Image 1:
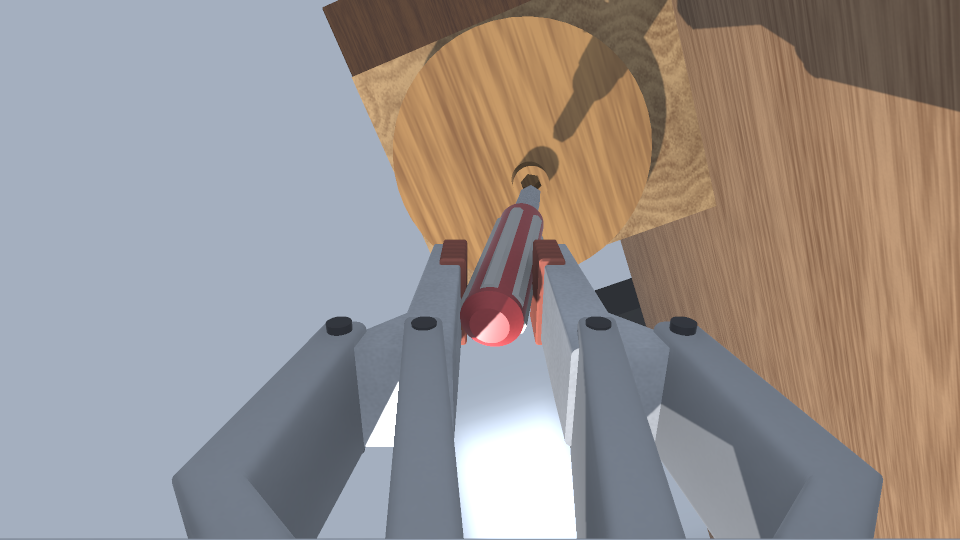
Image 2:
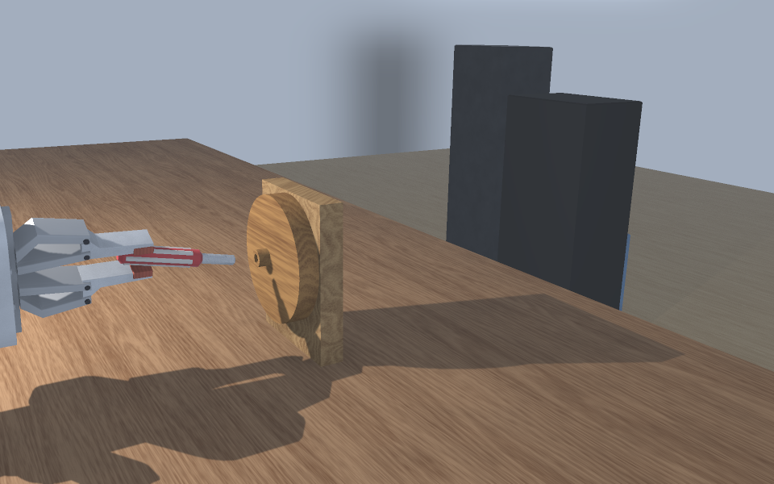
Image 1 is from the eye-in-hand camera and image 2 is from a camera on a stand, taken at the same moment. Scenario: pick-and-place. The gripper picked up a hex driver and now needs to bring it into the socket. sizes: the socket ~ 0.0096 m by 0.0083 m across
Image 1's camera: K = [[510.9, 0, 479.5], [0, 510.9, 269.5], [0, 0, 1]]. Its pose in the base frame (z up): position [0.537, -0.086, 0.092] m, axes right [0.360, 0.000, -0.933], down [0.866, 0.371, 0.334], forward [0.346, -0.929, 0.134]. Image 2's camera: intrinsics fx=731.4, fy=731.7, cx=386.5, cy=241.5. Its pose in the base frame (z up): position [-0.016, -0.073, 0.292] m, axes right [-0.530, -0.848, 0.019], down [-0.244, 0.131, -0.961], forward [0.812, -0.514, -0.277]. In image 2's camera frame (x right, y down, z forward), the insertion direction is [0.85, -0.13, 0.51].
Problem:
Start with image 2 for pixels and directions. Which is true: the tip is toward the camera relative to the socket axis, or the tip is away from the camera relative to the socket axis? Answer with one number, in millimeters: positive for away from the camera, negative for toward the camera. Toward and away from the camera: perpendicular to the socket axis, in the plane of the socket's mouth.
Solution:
-1.3
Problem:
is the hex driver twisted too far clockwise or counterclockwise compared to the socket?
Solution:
clockwise
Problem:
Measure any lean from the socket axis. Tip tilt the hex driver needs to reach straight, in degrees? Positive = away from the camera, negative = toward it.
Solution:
-3.4°
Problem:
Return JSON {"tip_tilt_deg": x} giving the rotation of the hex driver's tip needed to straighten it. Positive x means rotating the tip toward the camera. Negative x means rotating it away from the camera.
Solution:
{"tip_tilt_deg": 3.4}
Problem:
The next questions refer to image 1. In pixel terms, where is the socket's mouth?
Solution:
(531,183)
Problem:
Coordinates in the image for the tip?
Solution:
(530,195)
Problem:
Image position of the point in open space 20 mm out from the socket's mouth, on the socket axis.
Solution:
(535,194)
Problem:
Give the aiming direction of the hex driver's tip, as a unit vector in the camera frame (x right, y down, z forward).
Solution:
[0.18, -0.43, 0.88]
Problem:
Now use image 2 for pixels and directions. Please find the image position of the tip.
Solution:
(233,260)
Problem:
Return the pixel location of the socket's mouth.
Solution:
(256,258)
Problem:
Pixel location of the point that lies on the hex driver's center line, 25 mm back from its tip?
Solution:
(207,258)
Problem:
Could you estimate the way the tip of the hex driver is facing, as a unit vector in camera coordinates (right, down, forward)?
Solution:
[0.83, 0.06, 0.56]
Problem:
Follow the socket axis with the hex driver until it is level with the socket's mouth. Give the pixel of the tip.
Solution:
(256,256)
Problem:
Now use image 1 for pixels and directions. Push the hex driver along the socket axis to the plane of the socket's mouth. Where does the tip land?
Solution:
(526,184)
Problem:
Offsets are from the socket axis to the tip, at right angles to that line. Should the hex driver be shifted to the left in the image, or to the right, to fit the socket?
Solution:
It should be shifted to the right.
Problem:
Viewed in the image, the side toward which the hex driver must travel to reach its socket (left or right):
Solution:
Right
